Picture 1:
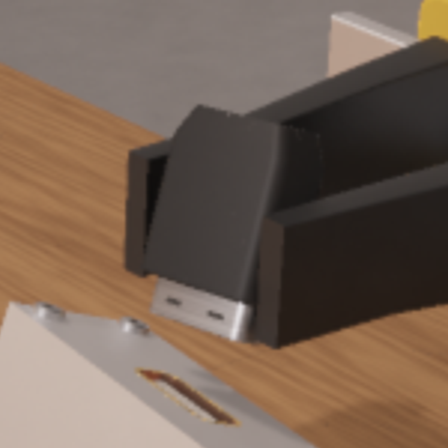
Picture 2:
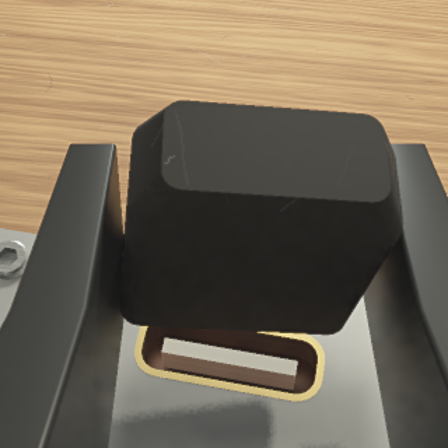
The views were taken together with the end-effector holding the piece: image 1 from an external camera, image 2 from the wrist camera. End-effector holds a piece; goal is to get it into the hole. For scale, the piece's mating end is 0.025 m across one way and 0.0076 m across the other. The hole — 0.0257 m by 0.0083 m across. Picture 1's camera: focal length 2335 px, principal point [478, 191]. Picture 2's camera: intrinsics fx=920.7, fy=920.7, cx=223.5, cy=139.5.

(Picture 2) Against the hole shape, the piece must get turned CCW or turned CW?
CW
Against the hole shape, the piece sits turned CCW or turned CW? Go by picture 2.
CCW
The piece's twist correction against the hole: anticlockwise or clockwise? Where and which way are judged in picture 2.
The twist correction is clockwise.
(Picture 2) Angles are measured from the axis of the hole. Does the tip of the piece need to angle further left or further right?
Further right
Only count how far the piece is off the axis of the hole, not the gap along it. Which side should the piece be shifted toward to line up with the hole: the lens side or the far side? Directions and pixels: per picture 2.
the lens side
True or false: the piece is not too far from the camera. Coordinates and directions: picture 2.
False
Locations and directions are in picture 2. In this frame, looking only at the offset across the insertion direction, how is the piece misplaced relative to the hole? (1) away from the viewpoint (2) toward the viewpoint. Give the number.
1
